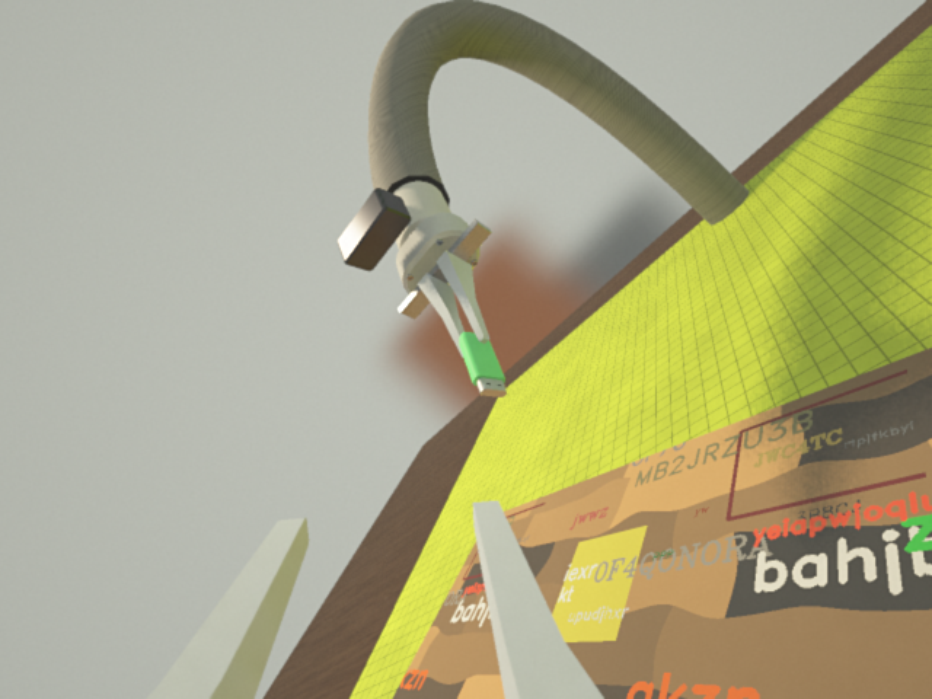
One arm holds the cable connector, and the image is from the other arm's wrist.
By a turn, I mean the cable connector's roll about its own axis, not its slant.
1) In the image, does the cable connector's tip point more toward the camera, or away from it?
Toward

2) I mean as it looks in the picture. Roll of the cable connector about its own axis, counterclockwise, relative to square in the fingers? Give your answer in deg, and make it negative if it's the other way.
+18

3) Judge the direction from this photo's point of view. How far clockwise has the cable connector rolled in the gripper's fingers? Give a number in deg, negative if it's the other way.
-18

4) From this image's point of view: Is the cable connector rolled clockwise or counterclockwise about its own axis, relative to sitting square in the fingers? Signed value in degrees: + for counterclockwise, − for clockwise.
+18

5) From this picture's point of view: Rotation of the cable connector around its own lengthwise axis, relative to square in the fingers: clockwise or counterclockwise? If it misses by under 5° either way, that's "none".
Counterclockwise
